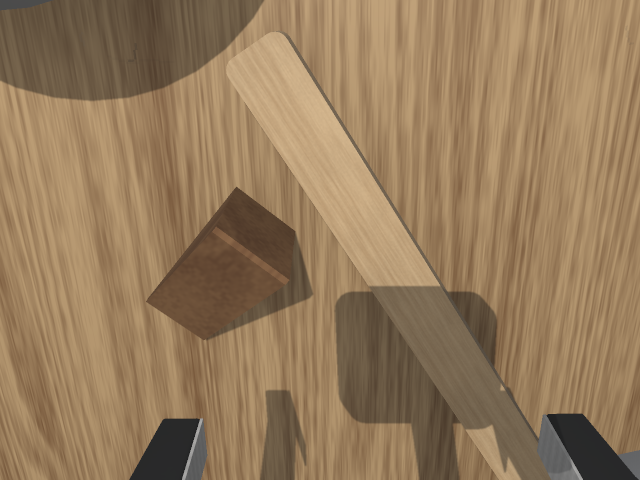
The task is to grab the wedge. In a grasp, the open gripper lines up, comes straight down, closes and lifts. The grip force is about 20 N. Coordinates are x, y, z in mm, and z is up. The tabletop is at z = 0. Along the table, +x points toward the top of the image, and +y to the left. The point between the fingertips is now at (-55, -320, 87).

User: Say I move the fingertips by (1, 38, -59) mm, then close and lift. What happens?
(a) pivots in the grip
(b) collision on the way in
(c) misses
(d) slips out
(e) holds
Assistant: d
